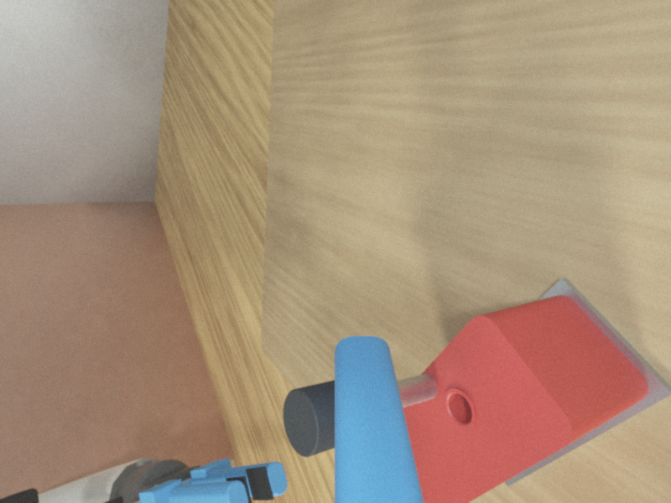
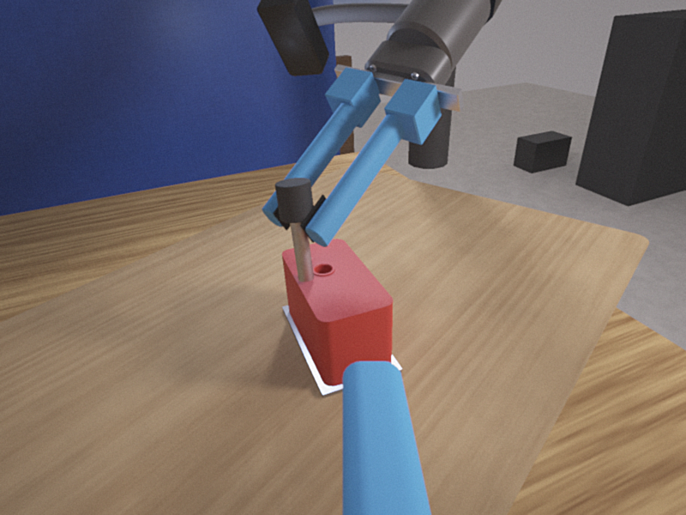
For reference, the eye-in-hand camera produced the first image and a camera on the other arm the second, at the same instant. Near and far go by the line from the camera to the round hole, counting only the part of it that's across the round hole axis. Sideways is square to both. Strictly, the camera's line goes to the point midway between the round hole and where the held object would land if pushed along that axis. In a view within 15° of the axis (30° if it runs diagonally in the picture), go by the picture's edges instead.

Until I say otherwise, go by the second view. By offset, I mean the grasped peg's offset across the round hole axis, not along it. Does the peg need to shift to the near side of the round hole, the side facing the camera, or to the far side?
far
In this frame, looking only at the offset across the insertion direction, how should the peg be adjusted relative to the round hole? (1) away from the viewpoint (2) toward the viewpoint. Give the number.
1
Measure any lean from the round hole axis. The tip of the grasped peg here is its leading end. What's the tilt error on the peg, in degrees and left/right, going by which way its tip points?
2° right
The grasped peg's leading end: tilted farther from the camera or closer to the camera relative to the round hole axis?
Closer
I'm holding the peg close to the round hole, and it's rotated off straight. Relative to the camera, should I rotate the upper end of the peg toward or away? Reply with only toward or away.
toward
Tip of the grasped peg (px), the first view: (427, 386)
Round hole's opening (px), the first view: (458, 408)
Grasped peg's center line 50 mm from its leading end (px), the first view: (336, 412)
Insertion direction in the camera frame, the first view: [0.84, -0.09, 0.53]
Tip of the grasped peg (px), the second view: (306, 278)
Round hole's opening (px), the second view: (323, 268)
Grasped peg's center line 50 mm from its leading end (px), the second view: (296, 206)
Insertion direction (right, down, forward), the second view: [0.04, 0.86, 0.51]
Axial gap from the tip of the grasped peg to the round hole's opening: 0.8 mm
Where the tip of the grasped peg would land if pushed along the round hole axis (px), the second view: (306, 279)
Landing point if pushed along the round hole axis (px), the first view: (429, 385)
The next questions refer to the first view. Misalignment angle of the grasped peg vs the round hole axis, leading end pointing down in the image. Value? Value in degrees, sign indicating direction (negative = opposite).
2
